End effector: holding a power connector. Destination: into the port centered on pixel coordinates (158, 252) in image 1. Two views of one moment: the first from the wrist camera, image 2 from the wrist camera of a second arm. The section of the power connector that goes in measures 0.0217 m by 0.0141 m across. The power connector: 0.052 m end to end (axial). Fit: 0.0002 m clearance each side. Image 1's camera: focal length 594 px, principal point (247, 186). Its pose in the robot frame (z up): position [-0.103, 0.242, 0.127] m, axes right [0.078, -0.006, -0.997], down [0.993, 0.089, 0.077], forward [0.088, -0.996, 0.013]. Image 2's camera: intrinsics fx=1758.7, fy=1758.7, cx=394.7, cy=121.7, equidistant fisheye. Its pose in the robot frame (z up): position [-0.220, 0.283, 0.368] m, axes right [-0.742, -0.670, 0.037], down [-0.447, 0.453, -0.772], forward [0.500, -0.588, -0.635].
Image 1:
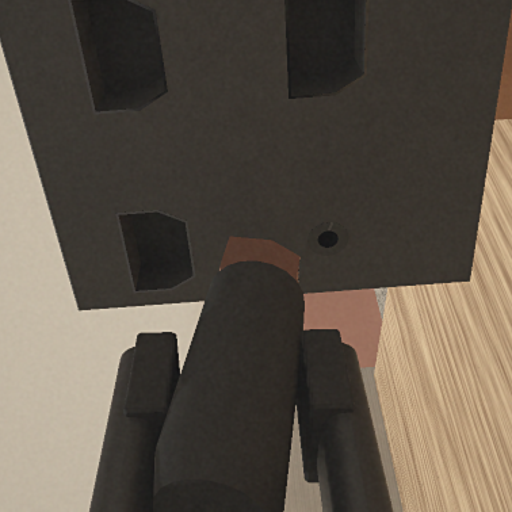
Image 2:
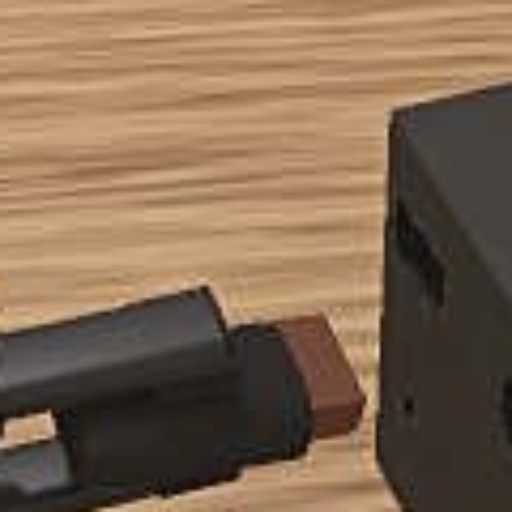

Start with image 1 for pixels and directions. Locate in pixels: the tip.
(264, 281)

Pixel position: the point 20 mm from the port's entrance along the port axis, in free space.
(148, 312)

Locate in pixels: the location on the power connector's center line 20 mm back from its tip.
(249, 353)

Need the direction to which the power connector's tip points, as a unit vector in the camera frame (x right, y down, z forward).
[0.16, -0.50, 0.85]

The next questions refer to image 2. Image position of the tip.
(338, 380)

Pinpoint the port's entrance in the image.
(418, 260)

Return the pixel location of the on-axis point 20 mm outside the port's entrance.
(313, 287)

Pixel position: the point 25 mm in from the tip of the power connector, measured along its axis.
(211, 400)

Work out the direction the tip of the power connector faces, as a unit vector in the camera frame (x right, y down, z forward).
[0.89, -0.08, 0.44]

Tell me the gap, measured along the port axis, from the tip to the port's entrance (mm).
15.8 mm

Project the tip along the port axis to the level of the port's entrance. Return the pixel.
(417, 359)

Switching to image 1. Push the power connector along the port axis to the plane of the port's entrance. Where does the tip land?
(260, 237)

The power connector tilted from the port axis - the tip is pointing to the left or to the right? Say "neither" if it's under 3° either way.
right

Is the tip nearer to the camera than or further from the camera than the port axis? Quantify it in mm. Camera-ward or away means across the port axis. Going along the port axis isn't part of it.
nearer, 5.4 mm

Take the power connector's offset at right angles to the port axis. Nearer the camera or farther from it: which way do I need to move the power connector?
Farther from it.

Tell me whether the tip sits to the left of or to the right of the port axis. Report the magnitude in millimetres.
right, 23.3 mm

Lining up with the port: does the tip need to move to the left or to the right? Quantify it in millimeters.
left, 23.3 mm

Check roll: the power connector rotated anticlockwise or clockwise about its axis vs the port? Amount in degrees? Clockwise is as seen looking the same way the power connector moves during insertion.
clockwise, 4.1°

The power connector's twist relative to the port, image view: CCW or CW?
CW

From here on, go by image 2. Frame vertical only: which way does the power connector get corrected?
Toward the top

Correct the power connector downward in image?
No
